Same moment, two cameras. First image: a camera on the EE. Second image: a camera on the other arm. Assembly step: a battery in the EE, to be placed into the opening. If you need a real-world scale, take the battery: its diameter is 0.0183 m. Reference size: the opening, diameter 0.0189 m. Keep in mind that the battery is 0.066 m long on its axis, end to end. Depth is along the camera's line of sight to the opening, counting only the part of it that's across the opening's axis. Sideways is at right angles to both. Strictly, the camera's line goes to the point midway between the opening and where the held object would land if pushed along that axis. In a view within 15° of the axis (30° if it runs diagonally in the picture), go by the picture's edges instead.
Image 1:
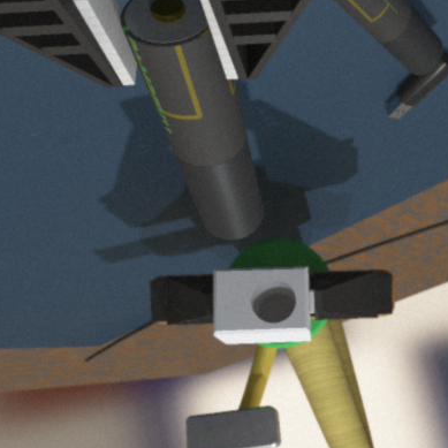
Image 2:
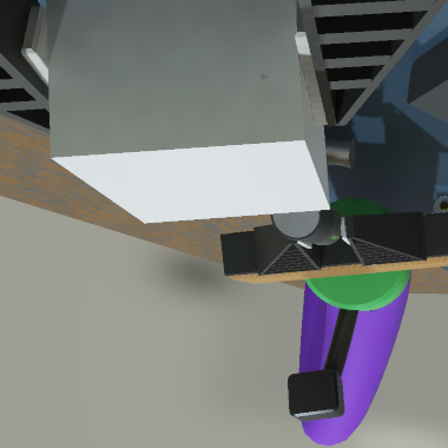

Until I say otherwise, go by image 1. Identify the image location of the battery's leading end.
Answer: [233, 214]
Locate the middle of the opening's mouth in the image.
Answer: [273, 301]
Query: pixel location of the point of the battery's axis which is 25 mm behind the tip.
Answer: [215, 157]
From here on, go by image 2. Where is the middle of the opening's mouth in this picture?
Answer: [212, 162]
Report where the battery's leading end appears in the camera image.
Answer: [296, 214]
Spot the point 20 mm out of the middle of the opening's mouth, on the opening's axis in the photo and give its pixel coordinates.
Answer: [239, 196]
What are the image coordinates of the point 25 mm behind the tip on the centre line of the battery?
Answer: [308, 219]
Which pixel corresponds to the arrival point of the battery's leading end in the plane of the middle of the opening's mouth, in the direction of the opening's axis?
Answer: [236, 107]
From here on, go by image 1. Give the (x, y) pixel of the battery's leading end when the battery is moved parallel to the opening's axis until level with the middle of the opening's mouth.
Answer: [259, 273]
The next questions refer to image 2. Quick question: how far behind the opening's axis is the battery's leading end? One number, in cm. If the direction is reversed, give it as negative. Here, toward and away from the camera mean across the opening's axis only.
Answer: 0.81
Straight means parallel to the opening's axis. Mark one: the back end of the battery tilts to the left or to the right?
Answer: right
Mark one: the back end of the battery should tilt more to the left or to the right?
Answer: left
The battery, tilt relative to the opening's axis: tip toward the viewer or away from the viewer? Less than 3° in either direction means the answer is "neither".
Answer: toward
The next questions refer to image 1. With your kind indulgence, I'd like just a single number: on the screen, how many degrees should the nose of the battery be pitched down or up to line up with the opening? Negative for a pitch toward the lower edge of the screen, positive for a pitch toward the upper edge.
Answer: +15°
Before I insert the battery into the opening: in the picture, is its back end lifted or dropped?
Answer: Lifted
